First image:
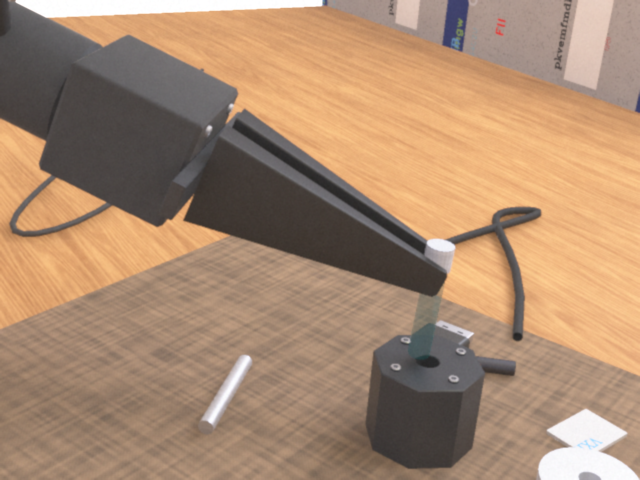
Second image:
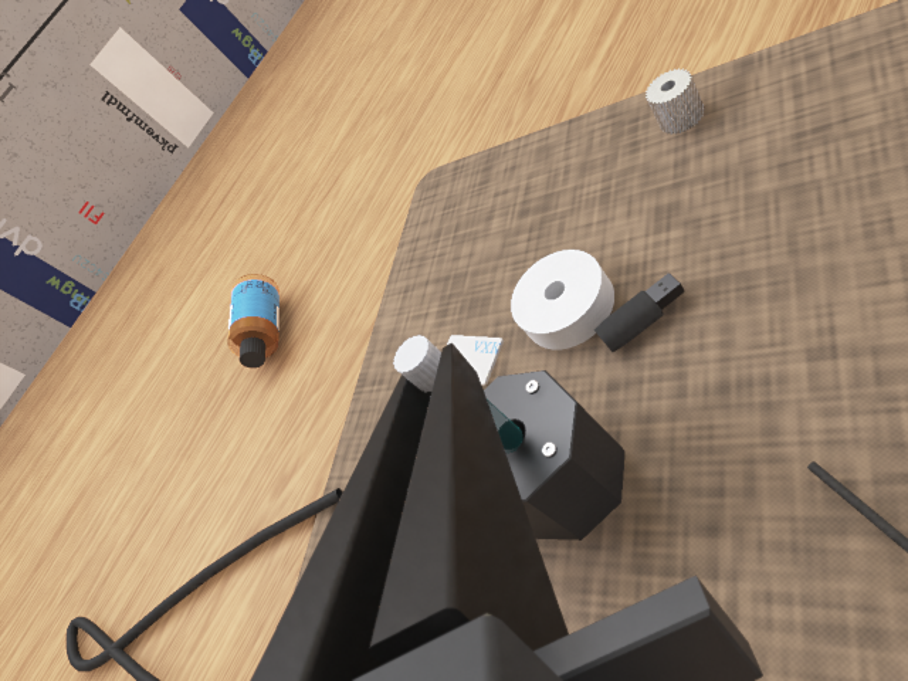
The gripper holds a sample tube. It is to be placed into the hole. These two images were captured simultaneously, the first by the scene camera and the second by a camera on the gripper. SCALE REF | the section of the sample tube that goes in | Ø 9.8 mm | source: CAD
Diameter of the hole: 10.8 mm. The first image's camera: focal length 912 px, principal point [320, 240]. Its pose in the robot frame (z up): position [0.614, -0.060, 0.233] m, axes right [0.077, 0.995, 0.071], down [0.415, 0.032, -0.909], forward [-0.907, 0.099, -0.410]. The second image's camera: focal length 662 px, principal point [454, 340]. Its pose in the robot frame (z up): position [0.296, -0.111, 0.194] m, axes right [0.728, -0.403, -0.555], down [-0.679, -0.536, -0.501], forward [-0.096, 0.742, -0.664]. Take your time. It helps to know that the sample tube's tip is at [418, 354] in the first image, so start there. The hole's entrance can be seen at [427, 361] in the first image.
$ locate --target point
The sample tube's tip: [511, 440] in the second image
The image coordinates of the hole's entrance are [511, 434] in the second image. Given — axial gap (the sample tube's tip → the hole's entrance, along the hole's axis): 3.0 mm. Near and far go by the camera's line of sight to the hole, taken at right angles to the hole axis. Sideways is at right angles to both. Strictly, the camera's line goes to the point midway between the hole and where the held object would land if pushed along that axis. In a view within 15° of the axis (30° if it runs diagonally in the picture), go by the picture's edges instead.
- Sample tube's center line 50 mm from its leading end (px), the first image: [438, 255]
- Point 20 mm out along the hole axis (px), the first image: [433, 322]
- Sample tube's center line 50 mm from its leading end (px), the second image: [421, 362]
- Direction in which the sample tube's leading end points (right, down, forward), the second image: [0.57, 0.54, 0.62]
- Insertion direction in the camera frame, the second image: [0.56, 0.50, 0.66]
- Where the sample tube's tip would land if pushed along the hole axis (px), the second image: [515, 444]
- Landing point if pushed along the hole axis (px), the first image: [417, 360]
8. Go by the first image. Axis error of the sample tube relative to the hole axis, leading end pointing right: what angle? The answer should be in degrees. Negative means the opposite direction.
-4
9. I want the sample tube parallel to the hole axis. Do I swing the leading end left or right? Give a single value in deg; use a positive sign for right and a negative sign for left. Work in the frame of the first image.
4
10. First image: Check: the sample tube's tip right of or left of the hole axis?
Left
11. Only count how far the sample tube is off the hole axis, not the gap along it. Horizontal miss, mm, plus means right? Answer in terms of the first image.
-4.6 mm
